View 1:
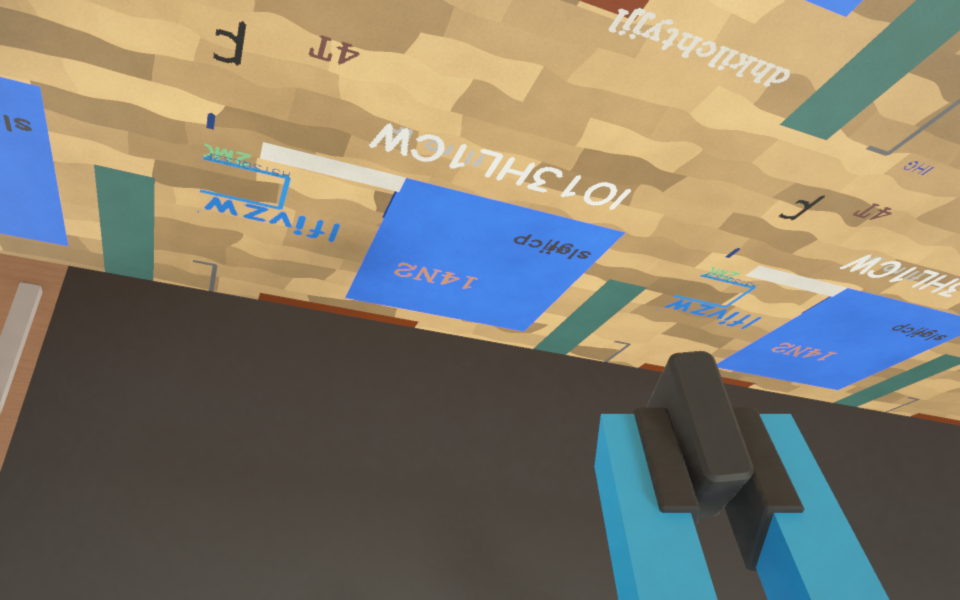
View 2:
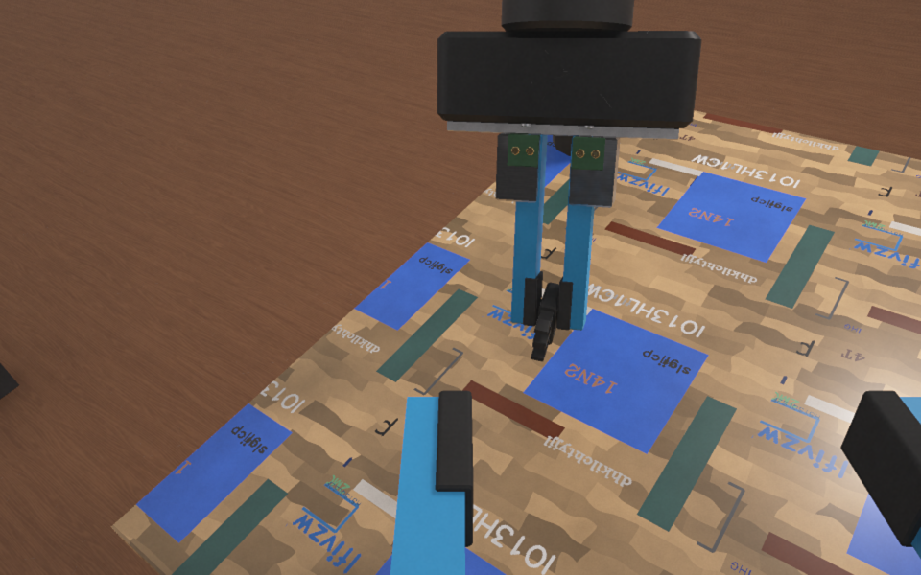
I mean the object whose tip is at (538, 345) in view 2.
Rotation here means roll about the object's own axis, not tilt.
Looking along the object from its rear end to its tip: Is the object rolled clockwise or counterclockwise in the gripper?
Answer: Counterclockwise
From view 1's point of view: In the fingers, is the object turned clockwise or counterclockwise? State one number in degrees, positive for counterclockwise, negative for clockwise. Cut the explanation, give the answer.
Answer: +7
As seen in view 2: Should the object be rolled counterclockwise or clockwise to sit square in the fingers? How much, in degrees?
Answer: Counterclockwise, 7°
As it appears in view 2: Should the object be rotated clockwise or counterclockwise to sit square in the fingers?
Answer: Counterclockwise
